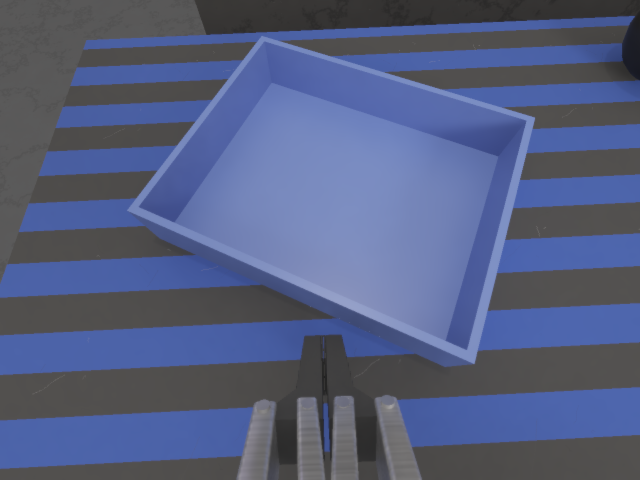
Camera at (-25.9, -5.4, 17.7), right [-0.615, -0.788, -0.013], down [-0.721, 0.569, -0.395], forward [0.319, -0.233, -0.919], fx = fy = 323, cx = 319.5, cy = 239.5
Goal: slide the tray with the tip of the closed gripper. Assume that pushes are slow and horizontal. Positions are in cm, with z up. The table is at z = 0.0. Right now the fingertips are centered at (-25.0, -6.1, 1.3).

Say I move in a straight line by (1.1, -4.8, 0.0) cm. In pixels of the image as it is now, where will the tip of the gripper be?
(382, 276)

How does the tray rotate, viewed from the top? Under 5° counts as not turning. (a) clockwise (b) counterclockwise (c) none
b

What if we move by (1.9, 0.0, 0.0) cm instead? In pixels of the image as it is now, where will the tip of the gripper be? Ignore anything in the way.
(300, 321)

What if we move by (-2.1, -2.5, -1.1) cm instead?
(388, 356)

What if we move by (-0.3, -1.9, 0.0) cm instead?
(357, 332)
